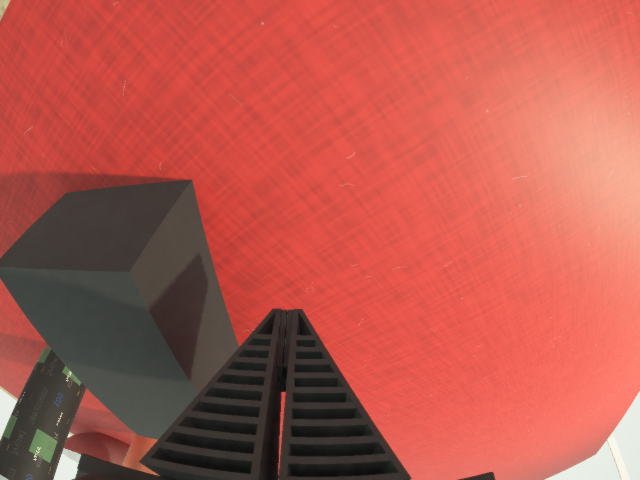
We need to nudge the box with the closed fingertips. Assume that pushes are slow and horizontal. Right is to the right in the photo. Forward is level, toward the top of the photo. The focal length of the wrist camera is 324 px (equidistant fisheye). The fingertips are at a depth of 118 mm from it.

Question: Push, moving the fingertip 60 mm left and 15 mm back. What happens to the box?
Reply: It slides, and turns counterclockwise by about 5° (seen from above).
